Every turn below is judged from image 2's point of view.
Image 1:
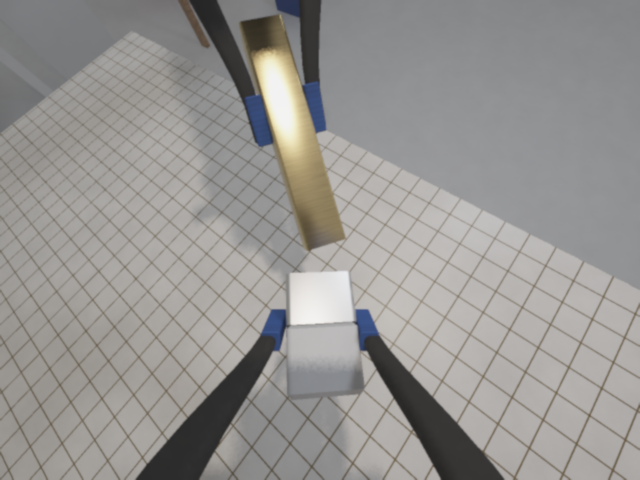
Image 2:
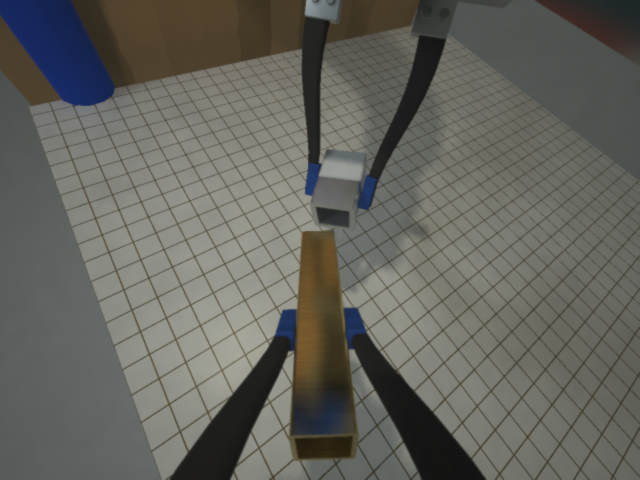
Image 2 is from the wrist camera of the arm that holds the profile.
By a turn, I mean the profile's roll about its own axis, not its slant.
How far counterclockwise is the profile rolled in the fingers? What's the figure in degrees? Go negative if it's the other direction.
0
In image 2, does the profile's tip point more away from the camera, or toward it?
Away
